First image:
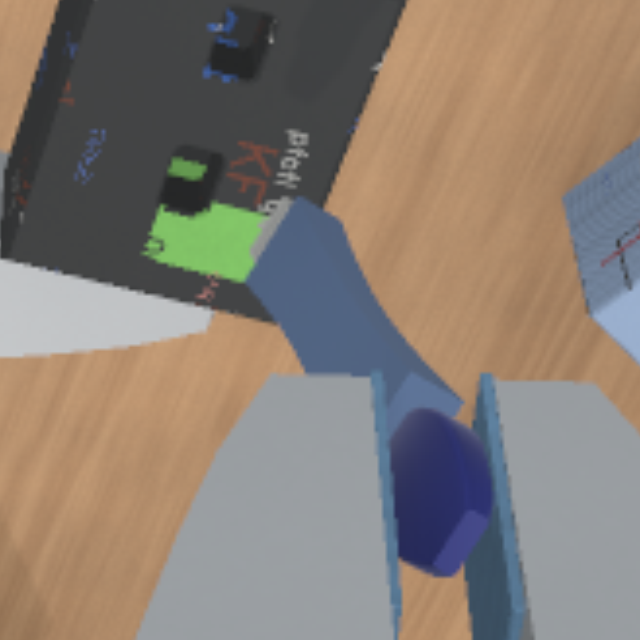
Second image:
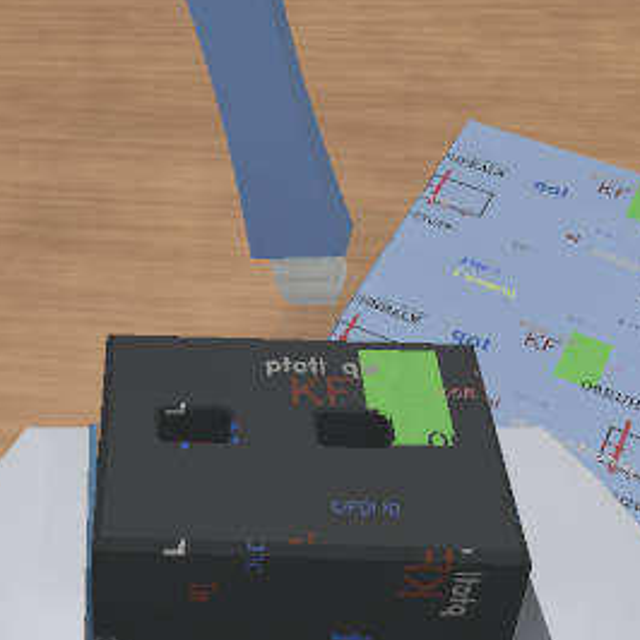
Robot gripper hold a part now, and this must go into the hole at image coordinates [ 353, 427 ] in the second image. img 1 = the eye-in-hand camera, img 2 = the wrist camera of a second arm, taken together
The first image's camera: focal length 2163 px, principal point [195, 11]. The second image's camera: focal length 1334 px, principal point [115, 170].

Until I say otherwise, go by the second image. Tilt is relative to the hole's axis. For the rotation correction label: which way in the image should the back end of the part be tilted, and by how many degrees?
Right, 17°

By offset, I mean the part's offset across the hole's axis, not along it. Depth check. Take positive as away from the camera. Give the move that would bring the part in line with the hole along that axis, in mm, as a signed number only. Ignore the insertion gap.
-5.5

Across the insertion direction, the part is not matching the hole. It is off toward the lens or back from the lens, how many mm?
Back from the lens, 5.5 mm.

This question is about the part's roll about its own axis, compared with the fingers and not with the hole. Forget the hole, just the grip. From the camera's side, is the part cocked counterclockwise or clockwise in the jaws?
clockwise

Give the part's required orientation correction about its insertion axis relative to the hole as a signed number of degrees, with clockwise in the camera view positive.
-16°

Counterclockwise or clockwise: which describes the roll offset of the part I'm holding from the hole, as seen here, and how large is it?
Clockwise, 16°.

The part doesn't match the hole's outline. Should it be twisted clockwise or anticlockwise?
anticlockwise

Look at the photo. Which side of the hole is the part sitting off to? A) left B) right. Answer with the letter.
A

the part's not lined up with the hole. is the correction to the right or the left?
to the right
